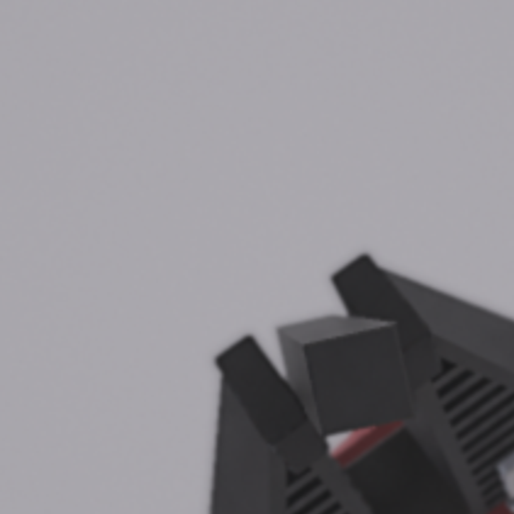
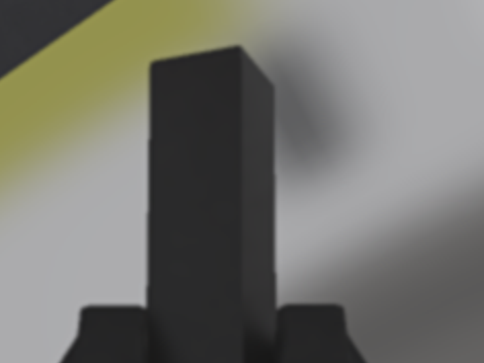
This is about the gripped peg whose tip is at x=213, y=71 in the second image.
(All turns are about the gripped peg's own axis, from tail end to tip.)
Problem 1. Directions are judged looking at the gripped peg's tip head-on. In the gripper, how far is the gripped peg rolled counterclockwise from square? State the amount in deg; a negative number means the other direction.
-22.5
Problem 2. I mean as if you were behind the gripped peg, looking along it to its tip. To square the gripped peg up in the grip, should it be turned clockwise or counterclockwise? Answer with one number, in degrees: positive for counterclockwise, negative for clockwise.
-22.5
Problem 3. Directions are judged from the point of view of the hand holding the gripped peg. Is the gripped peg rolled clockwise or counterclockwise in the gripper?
Counterclockwise
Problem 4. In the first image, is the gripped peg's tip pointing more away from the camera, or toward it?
Toward
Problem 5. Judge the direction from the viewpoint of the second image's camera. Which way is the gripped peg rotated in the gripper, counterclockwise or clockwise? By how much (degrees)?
Counterclockwise, 22.5 degrees
